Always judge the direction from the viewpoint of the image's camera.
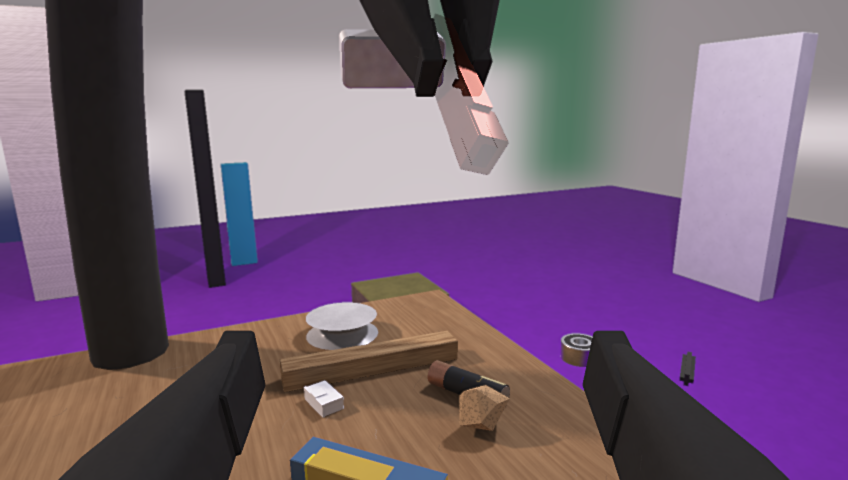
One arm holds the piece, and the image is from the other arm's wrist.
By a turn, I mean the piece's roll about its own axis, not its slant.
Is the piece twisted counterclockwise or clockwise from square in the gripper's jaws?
Clockwise
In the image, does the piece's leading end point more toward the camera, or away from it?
Toward
